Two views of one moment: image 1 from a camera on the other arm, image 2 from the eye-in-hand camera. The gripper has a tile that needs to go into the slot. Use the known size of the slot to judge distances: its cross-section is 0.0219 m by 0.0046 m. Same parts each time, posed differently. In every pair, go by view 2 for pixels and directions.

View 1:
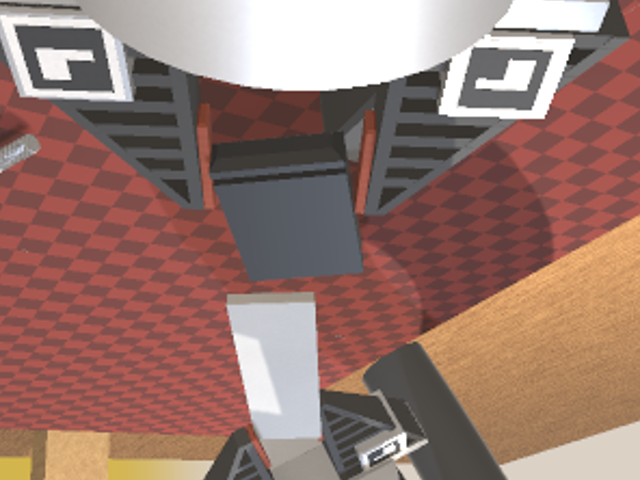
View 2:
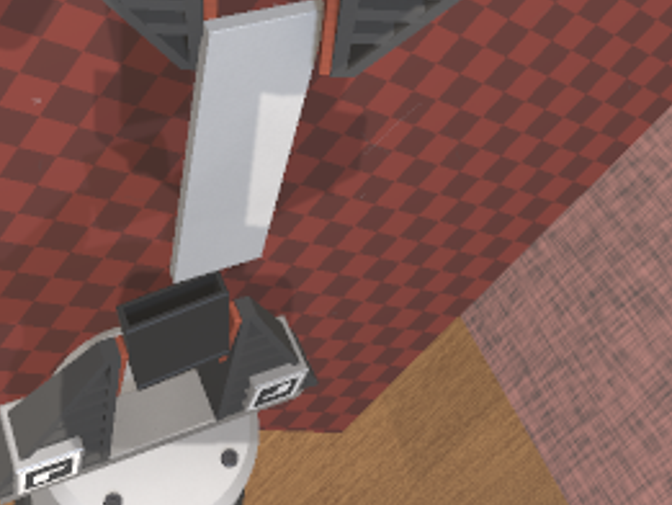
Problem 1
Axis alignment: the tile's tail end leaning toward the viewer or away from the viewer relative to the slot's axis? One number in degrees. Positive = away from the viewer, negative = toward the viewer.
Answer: 2
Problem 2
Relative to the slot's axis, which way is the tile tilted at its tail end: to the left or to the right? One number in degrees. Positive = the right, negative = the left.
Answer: 7
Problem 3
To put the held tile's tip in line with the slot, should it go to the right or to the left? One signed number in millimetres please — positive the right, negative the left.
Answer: -9.9
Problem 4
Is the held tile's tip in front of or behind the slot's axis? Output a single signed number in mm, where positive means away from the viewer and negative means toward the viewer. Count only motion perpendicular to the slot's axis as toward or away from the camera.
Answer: 2.0
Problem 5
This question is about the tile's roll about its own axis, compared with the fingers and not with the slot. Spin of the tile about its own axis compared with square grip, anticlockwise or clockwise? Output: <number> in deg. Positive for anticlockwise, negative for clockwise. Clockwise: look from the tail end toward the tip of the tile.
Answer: 24
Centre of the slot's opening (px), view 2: (173, 299)
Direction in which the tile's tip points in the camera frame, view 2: [-0.17, 0.65, 0.74]

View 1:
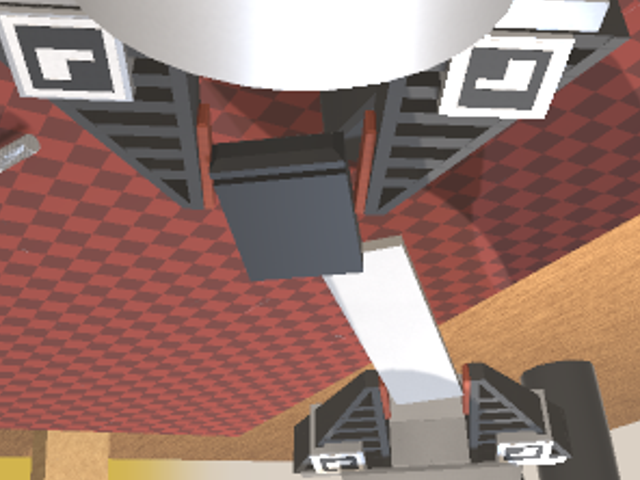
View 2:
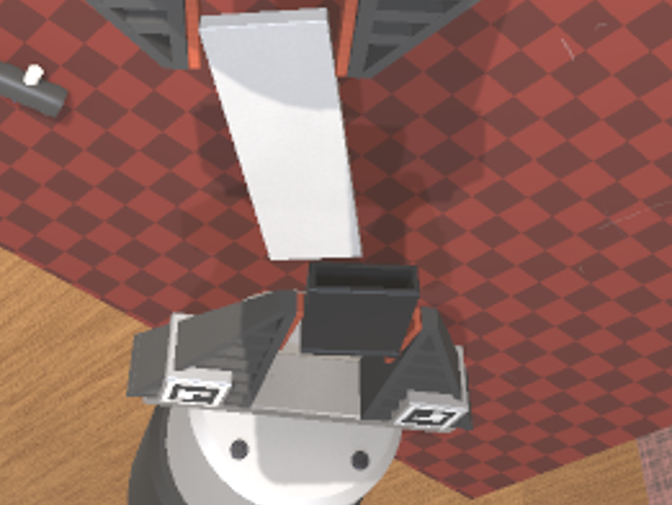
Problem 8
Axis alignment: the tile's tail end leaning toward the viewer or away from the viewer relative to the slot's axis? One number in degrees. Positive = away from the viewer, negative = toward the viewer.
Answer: -2
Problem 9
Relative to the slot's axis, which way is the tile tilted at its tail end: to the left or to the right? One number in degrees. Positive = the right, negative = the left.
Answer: -10
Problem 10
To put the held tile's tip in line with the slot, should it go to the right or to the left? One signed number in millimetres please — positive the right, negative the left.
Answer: 11.5
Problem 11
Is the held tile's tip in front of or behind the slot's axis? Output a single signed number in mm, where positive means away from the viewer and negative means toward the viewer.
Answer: 2.5
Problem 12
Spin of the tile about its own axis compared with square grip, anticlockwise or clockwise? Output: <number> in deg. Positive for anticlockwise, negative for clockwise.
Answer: 0
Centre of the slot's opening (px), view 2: (364, 277)
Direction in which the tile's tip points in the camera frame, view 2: [0.11, 0.61, 0.78]

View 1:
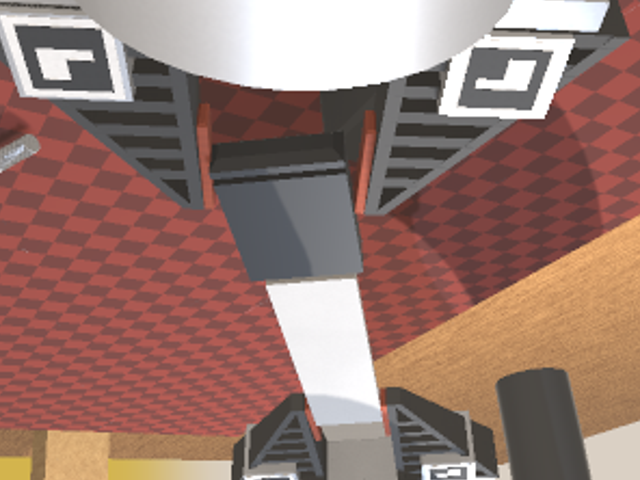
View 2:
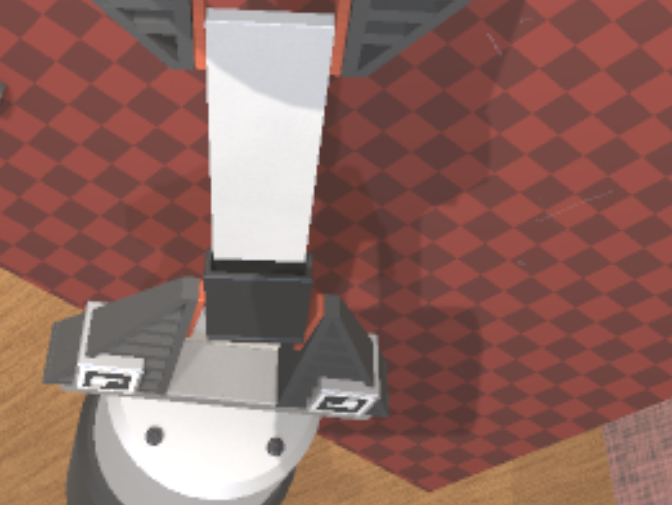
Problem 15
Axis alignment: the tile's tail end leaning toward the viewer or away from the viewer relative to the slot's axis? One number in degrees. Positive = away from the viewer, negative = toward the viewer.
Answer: 0
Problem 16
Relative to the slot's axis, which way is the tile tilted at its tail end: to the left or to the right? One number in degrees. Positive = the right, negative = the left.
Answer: 0
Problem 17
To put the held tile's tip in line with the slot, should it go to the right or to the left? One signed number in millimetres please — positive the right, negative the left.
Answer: 0.0
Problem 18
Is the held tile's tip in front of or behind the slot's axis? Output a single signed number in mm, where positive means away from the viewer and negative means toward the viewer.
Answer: 0.0
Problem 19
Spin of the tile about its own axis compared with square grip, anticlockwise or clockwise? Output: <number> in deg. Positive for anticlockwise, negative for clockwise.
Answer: 0
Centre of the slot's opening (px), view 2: (258, 264)
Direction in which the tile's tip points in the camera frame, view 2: [-0.06, 0.62, 0.78]

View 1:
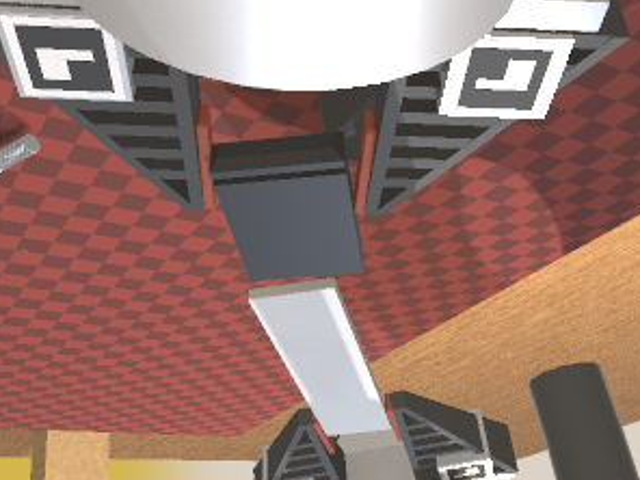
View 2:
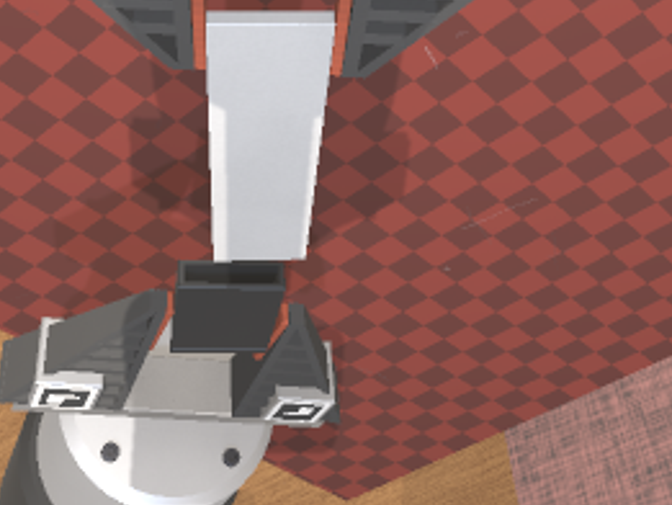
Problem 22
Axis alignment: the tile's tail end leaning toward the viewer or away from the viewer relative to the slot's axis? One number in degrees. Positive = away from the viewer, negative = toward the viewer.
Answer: -2
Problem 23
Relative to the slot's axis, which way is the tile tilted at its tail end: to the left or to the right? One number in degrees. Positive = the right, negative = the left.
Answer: -5
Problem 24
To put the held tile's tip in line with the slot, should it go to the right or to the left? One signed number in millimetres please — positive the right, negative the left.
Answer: -5.0
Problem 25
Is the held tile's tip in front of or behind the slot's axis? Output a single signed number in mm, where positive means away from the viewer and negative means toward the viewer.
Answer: 1.2
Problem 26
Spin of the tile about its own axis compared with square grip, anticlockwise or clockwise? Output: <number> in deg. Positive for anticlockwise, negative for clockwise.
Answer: 4
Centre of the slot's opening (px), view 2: (232, 273)
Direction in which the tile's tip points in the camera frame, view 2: [-0.06, 0.62, 0.78]
